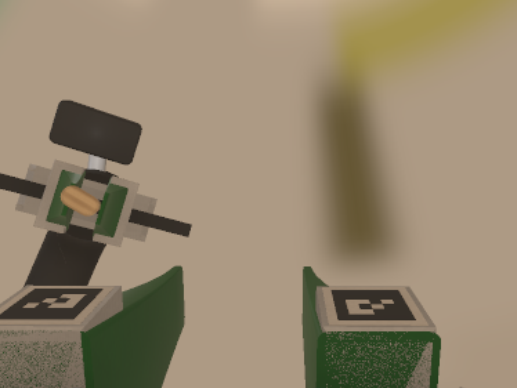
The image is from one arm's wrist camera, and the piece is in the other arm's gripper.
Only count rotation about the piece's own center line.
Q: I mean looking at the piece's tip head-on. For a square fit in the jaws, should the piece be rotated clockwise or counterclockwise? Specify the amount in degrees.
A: 17° counterclockwise
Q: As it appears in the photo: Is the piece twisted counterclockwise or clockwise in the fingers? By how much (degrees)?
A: 17° clockwise
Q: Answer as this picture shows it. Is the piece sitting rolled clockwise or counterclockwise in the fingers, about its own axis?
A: Clockwise
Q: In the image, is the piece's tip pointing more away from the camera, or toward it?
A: Toward
